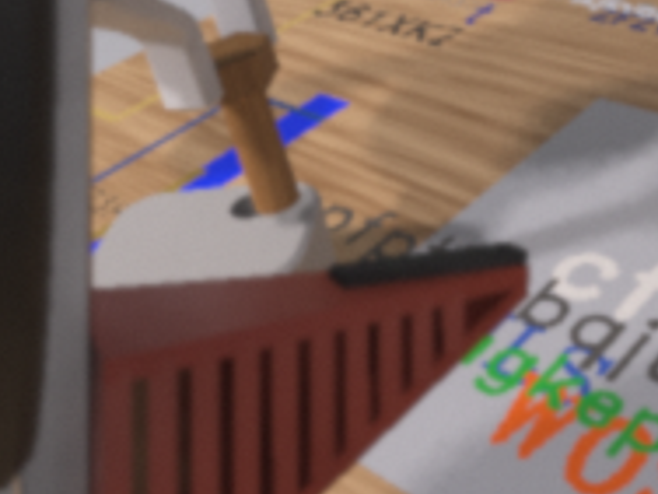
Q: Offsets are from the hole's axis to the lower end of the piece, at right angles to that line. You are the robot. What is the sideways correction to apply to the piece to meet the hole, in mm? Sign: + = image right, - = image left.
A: -6.5 mm
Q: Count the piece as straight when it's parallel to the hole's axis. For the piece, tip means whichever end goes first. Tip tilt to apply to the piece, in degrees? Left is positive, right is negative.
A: +4°
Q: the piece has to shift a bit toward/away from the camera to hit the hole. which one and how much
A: away, 12.3 mm
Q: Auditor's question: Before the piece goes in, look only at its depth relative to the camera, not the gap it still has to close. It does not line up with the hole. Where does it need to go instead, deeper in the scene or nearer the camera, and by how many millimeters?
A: Deeper in the scene, 12.3 mm
